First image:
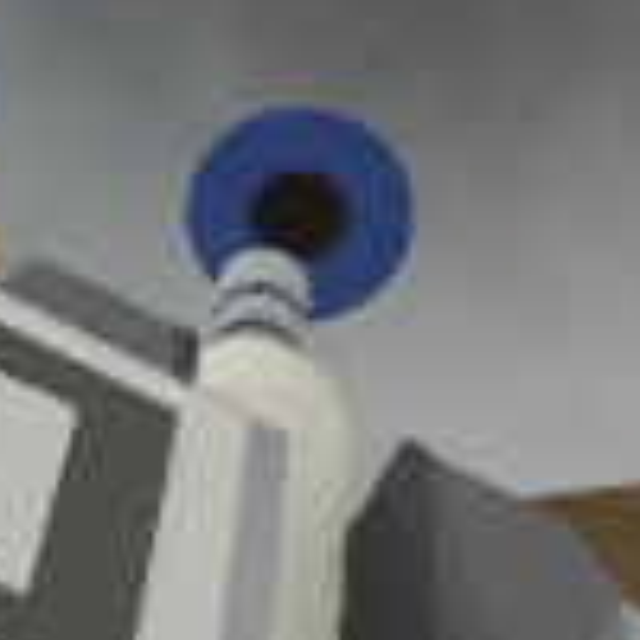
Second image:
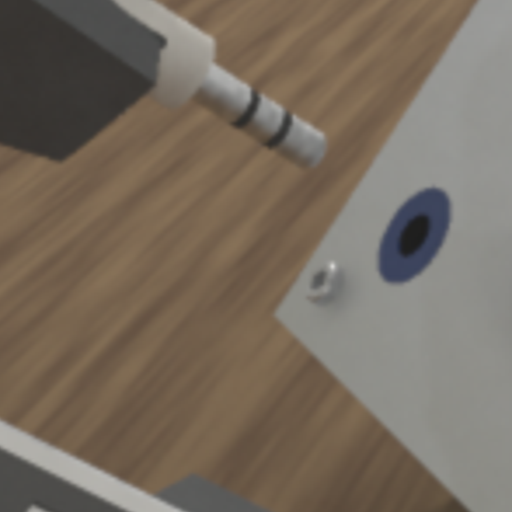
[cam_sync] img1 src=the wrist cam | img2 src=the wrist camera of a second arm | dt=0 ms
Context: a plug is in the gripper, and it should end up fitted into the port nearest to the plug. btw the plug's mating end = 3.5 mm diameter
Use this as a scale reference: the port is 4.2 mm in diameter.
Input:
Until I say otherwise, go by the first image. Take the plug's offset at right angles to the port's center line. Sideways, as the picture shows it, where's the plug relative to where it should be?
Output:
Too far left
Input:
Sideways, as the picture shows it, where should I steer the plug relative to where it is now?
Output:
Further right
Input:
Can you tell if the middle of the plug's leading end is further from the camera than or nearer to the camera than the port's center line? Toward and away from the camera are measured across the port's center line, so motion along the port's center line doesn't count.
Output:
nearer
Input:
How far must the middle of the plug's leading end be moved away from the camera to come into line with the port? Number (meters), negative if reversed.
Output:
0.0014
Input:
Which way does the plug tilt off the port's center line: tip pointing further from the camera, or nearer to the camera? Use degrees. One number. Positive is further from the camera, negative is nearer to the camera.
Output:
1
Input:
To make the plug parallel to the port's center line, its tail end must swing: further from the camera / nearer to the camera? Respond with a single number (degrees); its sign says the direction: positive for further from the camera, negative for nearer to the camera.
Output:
1
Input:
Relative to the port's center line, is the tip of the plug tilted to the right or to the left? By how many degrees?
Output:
2° right
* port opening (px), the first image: (299,215)
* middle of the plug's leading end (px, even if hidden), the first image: (263,288)
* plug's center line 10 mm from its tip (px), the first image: (250,390)
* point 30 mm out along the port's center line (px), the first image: (292,536)
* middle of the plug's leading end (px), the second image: (316,154)
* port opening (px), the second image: (414,235)
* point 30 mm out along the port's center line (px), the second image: (143,73)
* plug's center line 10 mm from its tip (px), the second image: (225,97)
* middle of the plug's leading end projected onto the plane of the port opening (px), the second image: (419,216)
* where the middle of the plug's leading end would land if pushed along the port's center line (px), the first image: (269,183)
